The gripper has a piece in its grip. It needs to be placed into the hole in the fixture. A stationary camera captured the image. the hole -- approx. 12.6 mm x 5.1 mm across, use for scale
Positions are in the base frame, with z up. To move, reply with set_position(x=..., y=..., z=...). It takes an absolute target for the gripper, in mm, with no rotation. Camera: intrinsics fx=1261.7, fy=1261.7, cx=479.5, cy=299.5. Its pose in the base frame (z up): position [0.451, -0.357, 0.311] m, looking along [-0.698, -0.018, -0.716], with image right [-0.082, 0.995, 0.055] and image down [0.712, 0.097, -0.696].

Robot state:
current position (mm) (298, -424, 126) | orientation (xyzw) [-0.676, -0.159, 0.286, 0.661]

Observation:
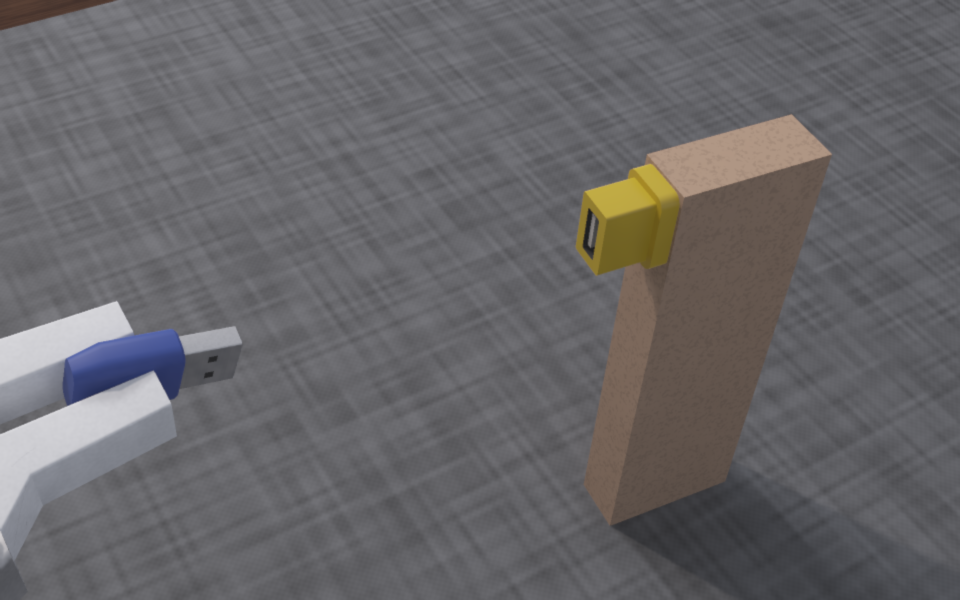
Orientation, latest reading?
[-0.676, -0.159, 0.286, 0.661]
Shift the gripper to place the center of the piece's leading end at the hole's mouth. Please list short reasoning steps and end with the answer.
Now at (298, -424, 126)
Move by (-52, 70, -7)
x: 298 - 52 = 246
y: -424 + 70 = -354
z: 126 - 7 = 119
=> set_position(x=246, y=-354, z=119)
